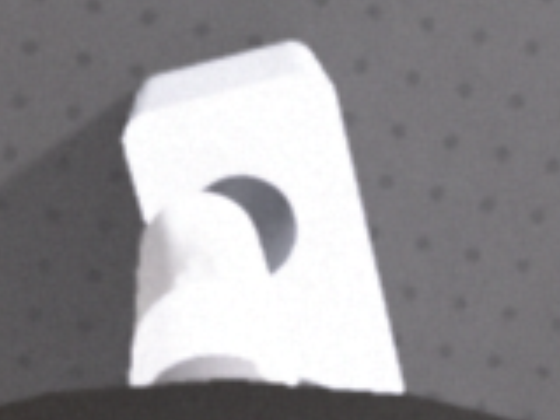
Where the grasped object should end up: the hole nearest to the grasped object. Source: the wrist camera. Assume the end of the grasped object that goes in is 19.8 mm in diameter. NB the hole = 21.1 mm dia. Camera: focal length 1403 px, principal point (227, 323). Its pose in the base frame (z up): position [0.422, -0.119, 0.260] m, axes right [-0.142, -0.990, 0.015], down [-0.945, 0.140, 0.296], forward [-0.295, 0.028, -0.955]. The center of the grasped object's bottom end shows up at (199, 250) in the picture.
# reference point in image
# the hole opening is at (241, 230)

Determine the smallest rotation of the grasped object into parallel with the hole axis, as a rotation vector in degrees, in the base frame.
[-2, 0, 0]
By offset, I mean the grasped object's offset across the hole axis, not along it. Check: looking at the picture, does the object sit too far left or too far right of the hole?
Too far left
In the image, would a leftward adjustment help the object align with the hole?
No
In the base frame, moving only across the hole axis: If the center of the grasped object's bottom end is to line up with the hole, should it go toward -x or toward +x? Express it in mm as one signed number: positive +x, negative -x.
-3
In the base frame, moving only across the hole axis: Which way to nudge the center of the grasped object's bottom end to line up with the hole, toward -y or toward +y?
-y
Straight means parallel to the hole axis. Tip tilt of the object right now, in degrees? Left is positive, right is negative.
+1.6°
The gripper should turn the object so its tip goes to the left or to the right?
So the tip goes to the right.
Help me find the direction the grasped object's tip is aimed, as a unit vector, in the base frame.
[0.00, 0.03, -1.00]
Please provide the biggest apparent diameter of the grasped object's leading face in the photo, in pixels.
105
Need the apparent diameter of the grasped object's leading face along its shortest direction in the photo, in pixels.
102
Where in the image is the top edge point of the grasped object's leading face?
(198, 198)
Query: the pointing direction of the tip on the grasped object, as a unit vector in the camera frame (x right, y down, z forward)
[-0.04, -0.30, 0.95]
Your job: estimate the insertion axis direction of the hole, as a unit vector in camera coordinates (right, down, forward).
[-0.01, -0.30, 0.96]
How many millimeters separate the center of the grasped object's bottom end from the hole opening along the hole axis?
Hard to tell from nearly end-on: probably 3 to 30 mm. A side view would help.
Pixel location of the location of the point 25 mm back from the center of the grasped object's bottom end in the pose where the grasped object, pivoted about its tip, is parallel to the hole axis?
(198, 290)
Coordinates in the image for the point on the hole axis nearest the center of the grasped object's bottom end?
(244, 259)
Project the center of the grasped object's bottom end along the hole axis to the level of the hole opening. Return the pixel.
(199, 221)
